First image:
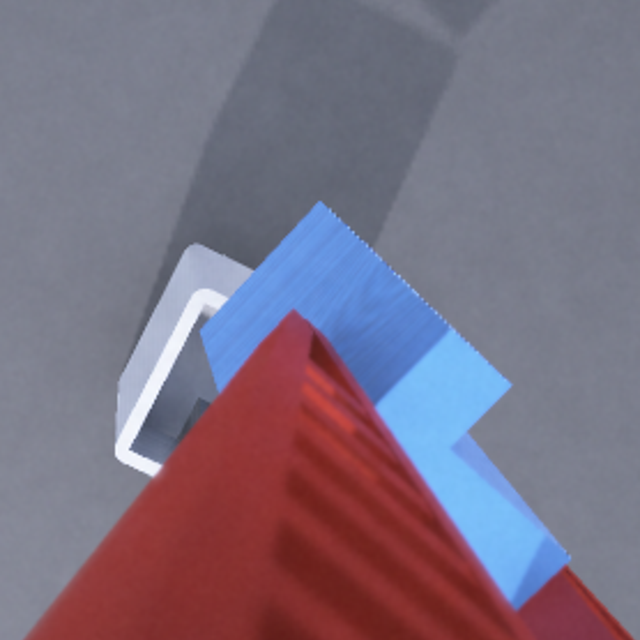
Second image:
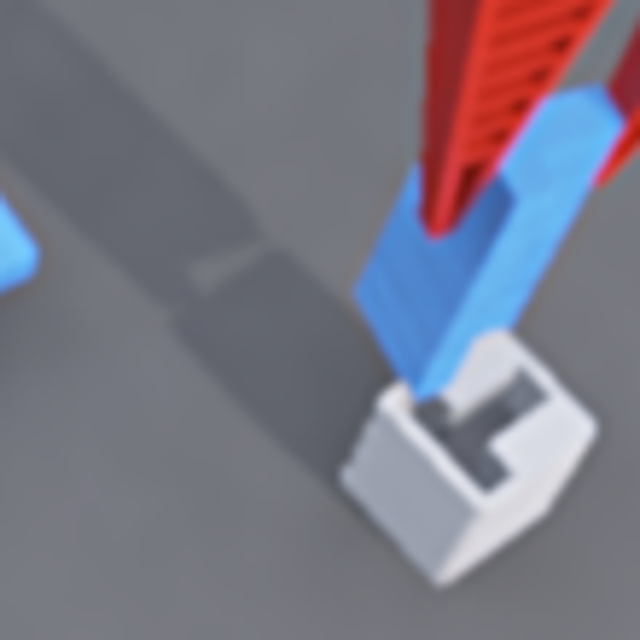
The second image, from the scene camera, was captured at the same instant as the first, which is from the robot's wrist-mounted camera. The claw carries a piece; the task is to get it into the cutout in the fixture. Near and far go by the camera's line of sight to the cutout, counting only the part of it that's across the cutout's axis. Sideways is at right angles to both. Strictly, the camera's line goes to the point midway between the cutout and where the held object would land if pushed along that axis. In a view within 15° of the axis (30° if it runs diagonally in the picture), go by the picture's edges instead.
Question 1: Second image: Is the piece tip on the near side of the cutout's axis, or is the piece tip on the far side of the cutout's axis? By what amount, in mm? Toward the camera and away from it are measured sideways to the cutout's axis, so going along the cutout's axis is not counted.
far side, 8.3 mm
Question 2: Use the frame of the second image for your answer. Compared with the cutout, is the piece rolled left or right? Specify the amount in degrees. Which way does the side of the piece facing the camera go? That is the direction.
left, 16°
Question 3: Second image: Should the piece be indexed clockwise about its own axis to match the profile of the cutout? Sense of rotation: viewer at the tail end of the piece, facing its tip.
no
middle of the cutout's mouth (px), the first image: [241, 413]
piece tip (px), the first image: [321, 322]
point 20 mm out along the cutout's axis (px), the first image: [254, 471]
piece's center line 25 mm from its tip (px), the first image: [363, 385]
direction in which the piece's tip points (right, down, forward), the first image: [-0.05, -0.31, 0.95]
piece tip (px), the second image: [440, 327]
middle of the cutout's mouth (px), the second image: [488, 414]
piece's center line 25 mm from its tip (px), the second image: [485, 243]
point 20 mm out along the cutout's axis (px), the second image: [523, 355]
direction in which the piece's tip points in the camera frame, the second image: [-0.05, 0.40, 0.91]
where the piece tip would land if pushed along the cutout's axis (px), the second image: [435, 337]
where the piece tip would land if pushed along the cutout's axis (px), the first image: [317, 315]
